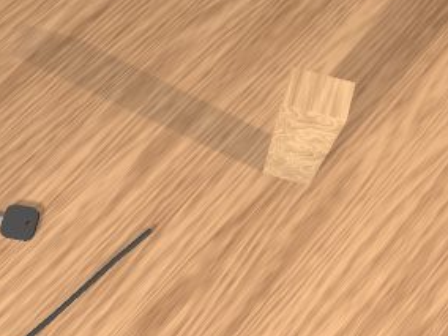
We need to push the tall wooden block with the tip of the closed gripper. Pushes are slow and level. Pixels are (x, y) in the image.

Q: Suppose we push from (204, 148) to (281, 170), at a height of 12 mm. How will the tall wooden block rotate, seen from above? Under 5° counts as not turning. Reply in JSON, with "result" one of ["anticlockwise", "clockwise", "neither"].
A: {"result": "anticlockwise"}
